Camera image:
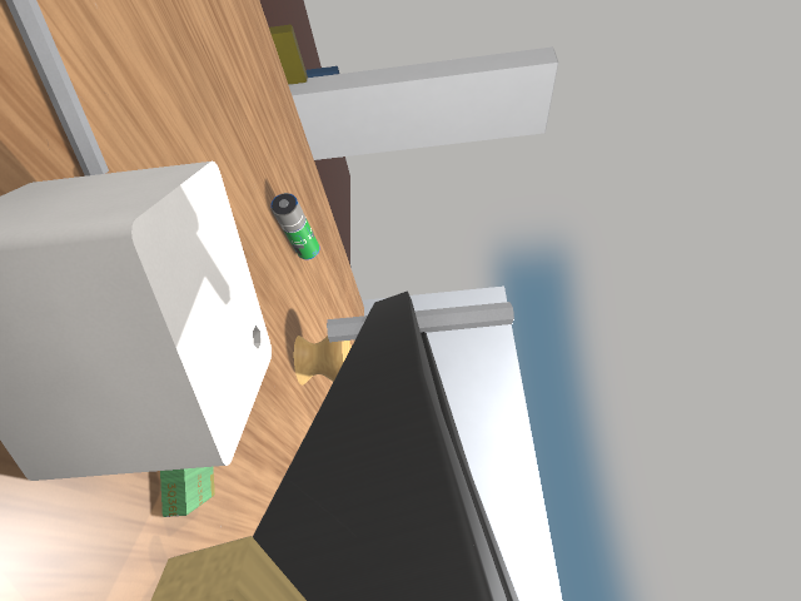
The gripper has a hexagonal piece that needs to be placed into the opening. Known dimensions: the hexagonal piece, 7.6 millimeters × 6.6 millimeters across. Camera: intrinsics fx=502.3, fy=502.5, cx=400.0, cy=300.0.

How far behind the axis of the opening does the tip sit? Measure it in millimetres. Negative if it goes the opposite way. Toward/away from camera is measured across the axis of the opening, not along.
0.6

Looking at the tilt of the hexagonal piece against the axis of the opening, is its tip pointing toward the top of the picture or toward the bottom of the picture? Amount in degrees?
0°

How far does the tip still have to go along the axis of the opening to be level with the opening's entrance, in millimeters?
24.2 mm

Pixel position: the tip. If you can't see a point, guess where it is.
(328, 330)

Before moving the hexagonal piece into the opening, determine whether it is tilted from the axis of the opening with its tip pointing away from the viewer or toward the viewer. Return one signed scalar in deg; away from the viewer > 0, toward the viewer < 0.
-6

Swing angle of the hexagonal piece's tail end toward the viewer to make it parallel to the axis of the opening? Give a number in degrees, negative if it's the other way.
6

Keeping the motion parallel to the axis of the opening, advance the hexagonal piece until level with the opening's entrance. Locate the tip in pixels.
(257, 337)

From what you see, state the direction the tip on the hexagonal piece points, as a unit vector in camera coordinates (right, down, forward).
[-0.99, 0.10, -0.05]

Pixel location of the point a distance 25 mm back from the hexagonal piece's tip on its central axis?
(402, 323)

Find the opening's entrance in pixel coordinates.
(256, 337)

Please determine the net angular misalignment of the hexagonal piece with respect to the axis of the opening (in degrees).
6
